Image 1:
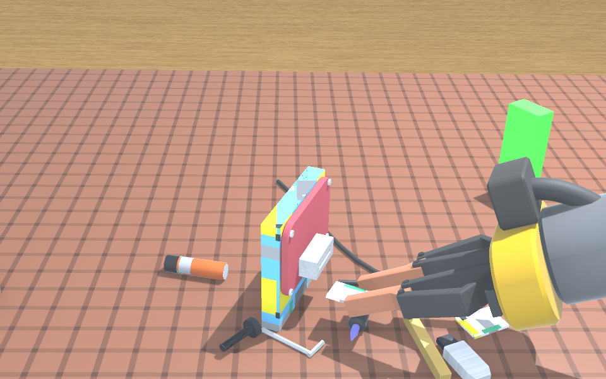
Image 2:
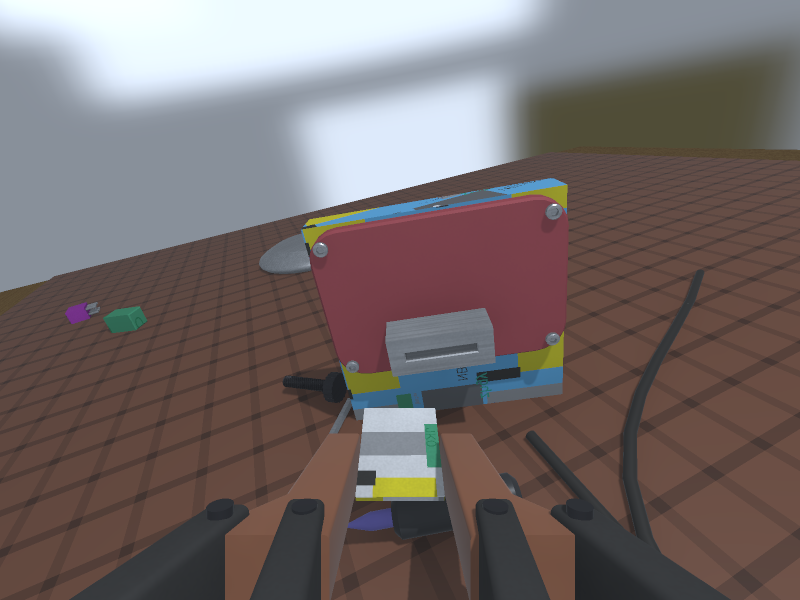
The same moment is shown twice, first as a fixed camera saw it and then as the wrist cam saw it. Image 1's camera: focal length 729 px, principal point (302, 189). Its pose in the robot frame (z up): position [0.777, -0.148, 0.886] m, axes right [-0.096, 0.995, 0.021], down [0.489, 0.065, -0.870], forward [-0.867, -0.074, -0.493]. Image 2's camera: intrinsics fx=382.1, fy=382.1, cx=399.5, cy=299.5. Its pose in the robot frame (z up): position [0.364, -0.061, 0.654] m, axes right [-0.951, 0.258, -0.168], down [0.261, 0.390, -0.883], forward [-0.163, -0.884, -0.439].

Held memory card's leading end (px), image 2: (399, 409)
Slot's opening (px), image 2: (441, 352)
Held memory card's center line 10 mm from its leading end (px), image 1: (344, 293)
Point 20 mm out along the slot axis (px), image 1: (351, 264)
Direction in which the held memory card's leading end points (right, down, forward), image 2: [0.00, -0.50, 0.86]
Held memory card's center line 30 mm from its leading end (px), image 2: (400, 492)
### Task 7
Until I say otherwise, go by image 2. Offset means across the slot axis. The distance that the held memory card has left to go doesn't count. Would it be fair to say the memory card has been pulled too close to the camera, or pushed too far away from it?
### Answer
pushed
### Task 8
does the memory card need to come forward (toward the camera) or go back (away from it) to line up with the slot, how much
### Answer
forward, 14.7 mm
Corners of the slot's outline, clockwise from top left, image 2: (405, 353), (476, 343), (477, 351), (406, 361)
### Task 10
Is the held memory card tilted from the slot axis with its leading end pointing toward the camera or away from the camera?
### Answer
Toward
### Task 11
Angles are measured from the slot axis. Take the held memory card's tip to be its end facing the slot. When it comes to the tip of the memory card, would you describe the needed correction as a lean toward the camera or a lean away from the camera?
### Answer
Away
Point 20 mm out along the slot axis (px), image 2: (447, 390)
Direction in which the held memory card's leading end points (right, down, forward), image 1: [-0.93, -0.25, 0.27]
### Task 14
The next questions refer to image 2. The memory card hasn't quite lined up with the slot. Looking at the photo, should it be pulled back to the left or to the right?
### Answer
It should be pulled back to the right.
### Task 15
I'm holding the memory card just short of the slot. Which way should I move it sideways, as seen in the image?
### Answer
Right.
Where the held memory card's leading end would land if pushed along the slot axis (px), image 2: (399, 389)
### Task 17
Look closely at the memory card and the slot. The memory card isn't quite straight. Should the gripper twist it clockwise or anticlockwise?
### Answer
anticlockwise
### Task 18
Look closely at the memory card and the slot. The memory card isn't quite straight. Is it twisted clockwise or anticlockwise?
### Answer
clockwise
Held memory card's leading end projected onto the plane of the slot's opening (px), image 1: (316, 285)
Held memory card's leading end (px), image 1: (331, 289)
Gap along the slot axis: 10.8 mm
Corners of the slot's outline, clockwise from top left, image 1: (330, 247), (330, 251), (319, 269), (319, 265)
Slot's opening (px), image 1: (325, 258)
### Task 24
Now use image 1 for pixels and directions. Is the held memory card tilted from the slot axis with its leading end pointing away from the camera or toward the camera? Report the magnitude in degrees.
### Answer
Toward, 2.0°
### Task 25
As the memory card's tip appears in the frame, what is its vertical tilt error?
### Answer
Tip tilted up
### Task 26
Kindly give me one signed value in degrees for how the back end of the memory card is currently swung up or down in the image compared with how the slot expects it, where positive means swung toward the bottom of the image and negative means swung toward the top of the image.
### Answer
+3.2°
